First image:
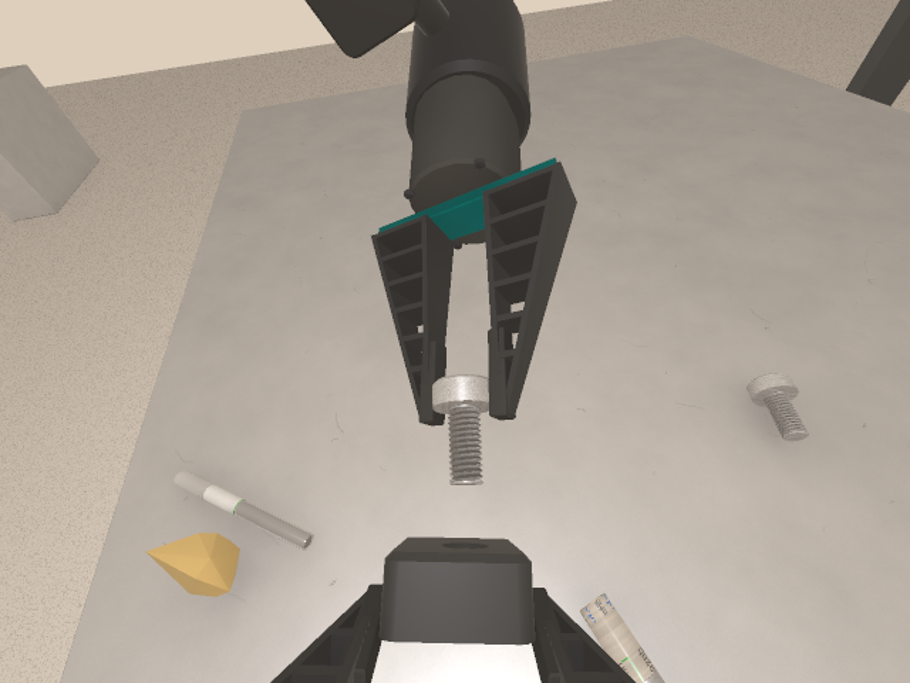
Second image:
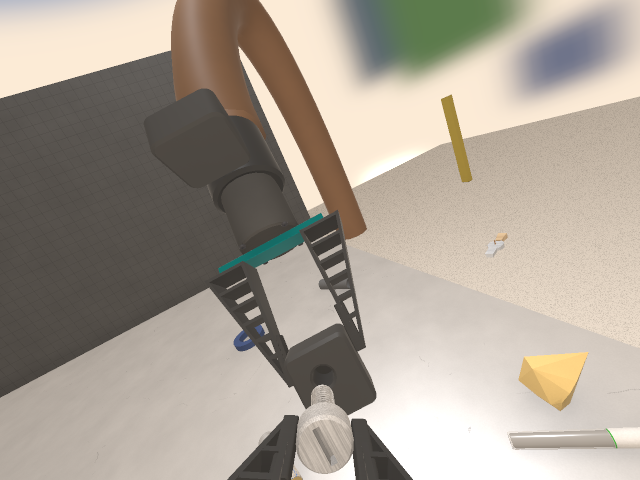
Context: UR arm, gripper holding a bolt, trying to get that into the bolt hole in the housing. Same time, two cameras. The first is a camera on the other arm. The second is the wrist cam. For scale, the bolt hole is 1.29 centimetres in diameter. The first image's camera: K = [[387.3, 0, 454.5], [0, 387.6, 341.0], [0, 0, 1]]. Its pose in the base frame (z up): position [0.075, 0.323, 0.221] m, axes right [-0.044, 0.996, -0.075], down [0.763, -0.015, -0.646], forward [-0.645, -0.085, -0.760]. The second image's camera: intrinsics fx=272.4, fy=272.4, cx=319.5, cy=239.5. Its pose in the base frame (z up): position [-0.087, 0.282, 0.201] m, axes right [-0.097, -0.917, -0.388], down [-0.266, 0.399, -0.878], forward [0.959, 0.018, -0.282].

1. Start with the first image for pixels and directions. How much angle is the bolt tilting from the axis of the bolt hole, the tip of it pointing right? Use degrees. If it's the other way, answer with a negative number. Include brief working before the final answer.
Tip at (466, 484)
30 mm back along its center line: (463, 397)
If it were straight, that would be at (467, 397)
The difference has a component of 3.7 px left
At about 2.72 px/mm, that's 3.7 / 2.72 = 1.4 mm
Its tail end leans asin(1.4 / 30) = 3° that way, so its tip points right
Answer: 3
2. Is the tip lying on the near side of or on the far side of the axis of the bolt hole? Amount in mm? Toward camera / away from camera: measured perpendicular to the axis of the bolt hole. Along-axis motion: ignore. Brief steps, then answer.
The first image: tip at (466, 484), bolt hole at (465, 545)
The second image: tip at (322, 395), bolt hole at (323, 377)
Let g be the gap along the axis, d the offset away from the first image's camera, and s the offset to the right in the first image
s ≈ 0.4 mm
In the first image it looks 18.4 mm out along the axis: 0.99 g + 0.11 d = 18.4
In the second image it looks 8.4 mm out along the axis: 0.43 g + 0.79 d + 0.44 s = 8.4
Solving: g = 18.6 mm, d = 0.3 mm
Answer: far side, 0.3 mm
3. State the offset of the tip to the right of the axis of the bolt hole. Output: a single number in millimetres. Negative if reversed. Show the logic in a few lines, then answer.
Tip at (466, 484), bolt hole at (465, 545)
Gap along the axis ≈ 18.4 mm
Pushed straight in, it lands at (466, 545)
Its miss has a component of 1.2 px right
Scale that way ≈ 3.12 px/mm
Offset = 1.2 / 3.12 = 0.4 mm
Answer: 0.4
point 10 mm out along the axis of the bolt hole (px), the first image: (465, 511)
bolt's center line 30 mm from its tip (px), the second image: (324, 435)
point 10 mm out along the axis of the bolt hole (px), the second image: (322, 386)
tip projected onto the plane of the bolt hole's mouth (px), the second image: (323, 378)
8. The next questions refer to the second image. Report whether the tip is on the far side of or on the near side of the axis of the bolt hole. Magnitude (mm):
far side, 0.6 mm
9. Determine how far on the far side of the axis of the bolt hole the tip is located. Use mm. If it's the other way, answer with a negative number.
0.6
